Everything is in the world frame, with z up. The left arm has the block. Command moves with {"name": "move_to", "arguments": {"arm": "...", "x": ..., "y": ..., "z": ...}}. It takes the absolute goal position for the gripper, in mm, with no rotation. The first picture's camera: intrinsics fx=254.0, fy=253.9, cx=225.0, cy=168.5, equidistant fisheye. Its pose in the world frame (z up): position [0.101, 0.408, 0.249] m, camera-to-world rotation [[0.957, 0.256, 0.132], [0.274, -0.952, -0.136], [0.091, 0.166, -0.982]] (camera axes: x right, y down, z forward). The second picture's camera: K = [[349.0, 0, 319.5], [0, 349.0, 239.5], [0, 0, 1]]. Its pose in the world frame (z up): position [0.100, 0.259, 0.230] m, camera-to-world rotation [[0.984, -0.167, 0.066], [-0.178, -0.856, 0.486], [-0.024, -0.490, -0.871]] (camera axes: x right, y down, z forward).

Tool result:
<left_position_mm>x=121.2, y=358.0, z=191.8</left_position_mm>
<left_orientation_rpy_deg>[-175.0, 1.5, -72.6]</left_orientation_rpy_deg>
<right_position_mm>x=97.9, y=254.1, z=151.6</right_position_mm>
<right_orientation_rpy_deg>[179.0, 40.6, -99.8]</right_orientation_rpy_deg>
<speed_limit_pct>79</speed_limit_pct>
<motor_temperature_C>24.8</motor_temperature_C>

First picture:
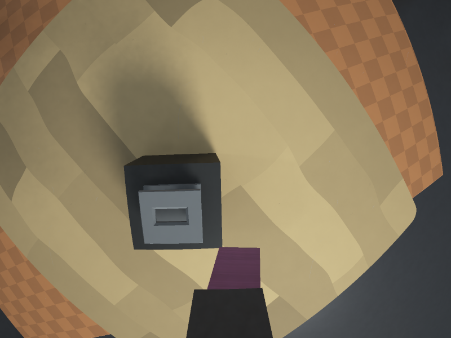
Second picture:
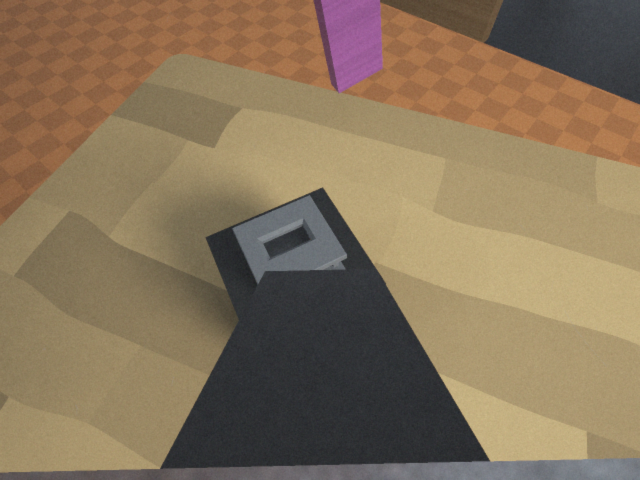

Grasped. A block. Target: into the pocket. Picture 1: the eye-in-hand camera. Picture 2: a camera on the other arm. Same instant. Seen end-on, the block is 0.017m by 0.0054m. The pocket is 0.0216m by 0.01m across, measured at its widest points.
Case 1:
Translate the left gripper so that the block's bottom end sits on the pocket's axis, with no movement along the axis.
{"name": "move_to", "arguments": {"arm": "left", "x": 87.1, "y": 340.1, "z": 191.8}}
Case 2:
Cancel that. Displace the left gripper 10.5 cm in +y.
{"name": "move_to", "arguments": {"arm": "left", "x": 121.2, "y": 463.0, "z": 191.8}}
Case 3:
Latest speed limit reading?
79%
